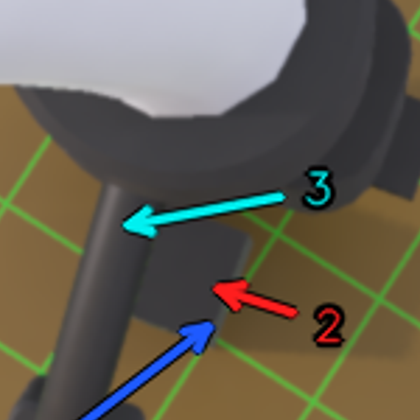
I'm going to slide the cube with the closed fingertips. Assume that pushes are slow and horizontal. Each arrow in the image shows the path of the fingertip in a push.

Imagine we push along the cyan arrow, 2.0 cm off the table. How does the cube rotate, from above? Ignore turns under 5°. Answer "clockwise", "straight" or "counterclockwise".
counterclockwise
